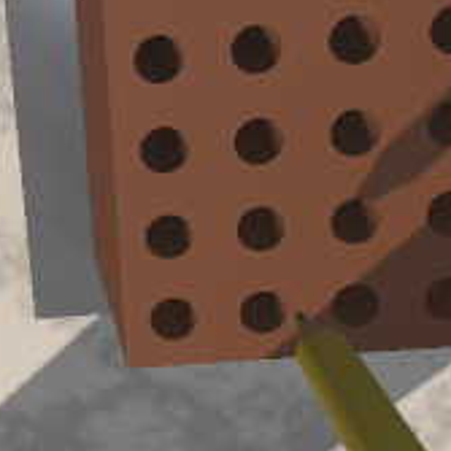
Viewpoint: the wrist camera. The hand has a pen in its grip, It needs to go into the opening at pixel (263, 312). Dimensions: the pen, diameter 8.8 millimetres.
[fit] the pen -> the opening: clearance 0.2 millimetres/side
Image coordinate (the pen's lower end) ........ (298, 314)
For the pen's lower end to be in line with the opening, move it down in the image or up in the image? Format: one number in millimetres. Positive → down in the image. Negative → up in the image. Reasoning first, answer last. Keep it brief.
Leading end at (298, 314), opening at (263, 312)
Gap along the axis ≈ 16.3 mm
Pushed straight in, it lands at (270, 277)
Its miss has a component of 35.4 px up in the image
Scale that way ≈ 4.64 px/mm
Offset = 35.4 / 4.64 = 7.6 mm
So: +7.6
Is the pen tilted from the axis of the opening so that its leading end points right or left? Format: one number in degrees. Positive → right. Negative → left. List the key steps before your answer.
Leading end at (298, 314)
30 mm back along its center line: (356, 405)
If it were straight, that would be at (370, 406)
The difference has a component of 14.2 px left
At about 7.07 px/mm, that's 14.2 / 7.07 = 2.0 mm
Its back end leans asin(2.0 / 30) = 4° that way, so its leading end points right
So: +4
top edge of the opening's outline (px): (265, 291)
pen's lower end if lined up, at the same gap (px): (291, 352)
